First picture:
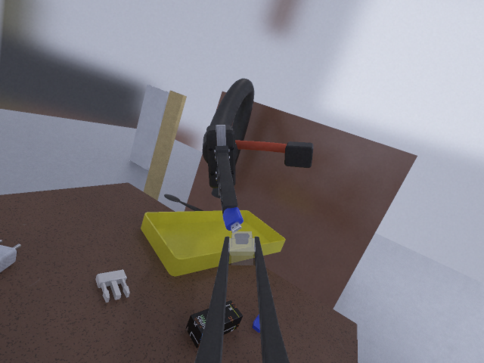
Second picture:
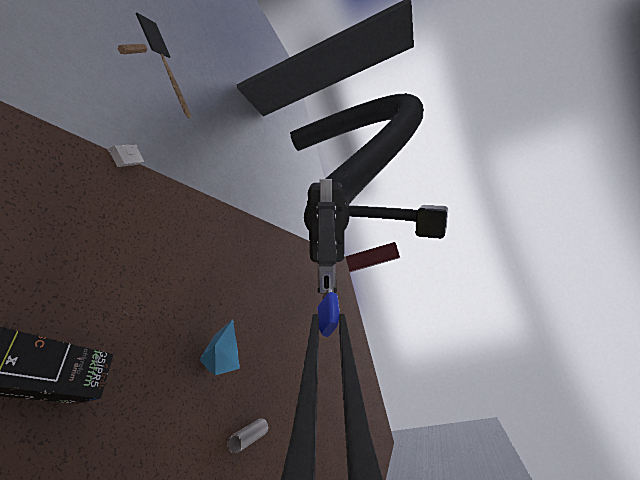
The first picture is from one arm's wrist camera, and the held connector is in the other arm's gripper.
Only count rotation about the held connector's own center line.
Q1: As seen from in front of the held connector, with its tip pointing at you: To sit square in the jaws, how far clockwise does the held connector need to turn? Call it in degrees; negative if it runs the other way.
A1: +32

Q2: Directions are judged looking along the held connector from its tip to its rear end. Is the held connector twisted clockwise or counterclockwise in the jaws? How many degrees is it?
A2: Counterclockwise, 32 degrees

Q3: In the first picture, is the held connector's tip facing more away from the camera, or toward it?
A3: Toward

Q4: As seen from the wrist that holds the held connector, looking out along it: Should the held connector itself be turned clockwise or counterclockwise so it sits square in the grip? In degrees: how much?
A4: Counterclockwise, 32 degrees
